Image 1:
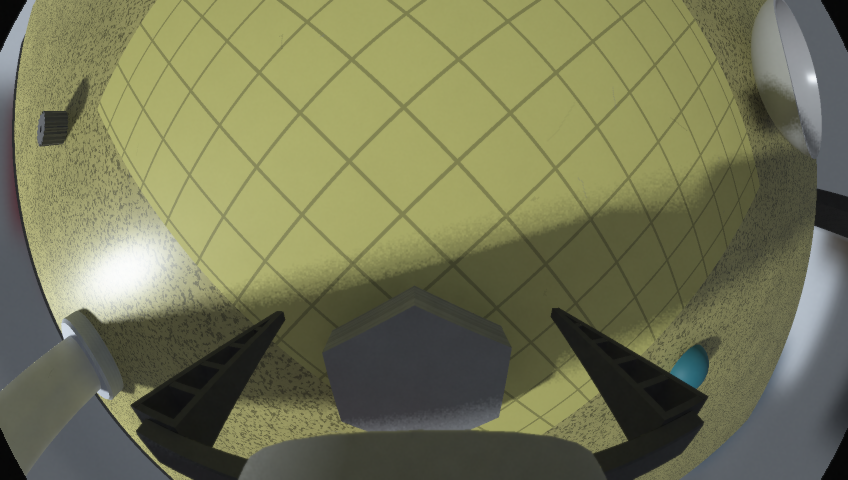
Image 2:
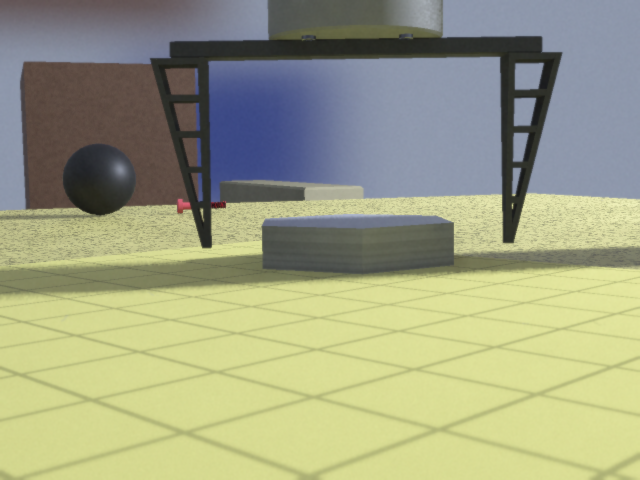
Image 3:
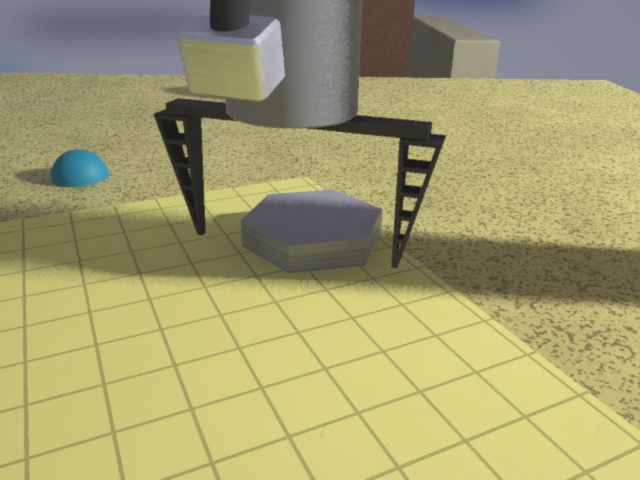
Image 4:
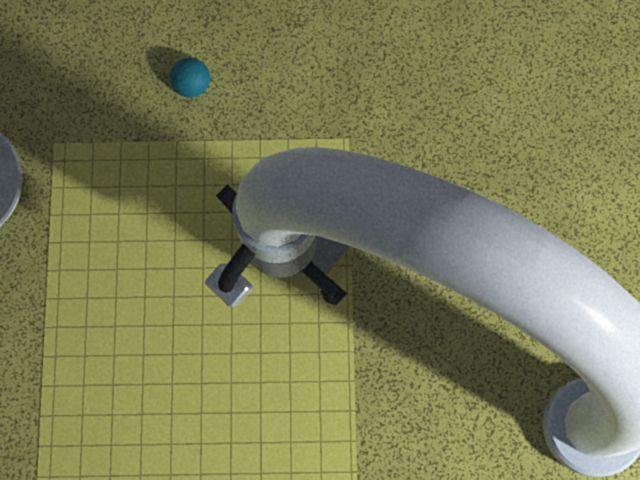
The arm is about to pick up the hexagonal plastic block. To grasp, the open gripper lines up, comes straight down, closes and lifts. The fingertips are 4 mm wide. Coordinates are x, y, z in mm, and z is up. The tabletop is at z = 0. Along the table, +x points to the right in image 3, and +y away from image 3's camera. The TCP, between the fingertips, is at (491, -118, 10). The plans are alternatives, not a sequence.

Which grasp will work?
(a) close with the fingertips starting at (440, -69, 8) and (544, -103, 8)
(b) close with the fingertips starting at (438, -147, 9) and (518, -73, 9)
(a)

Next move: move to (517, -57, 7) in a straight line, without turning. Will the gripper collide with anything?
No.

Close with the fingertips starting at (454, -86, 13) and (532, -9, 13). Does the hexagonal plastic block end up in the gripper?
No.

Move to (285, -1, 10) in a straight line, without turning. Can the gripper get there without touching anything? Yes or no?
No

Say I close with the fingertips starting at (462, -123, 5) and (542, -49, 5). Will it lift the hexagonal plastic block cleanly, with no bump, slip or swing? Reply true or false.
true

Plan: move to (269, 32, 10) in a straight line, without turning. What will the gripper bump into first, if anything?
The hexagonal plastic block

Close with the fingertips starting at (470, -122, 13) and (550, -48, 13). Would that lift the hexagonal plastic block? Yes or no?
Yes

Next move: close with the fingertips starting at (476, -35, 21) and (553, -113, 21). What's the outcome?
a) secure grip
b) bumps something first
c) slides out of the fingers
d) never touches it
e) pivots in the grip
d

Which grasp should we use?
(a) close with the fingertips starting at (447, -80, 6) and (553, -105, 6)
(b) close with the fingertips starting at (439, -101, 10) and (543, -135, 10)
(a)

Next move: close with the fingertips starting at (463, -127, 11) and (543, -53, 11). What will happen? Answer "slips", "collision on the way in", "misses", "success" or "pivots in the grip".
success

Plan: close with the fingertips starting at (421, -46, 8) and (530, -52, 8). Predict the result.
A finger catches its edge, and pushes it aside.

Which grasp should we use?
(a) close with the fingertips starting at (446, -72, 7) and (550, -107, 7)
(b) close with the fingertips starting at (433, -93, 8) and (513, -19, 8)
(a)
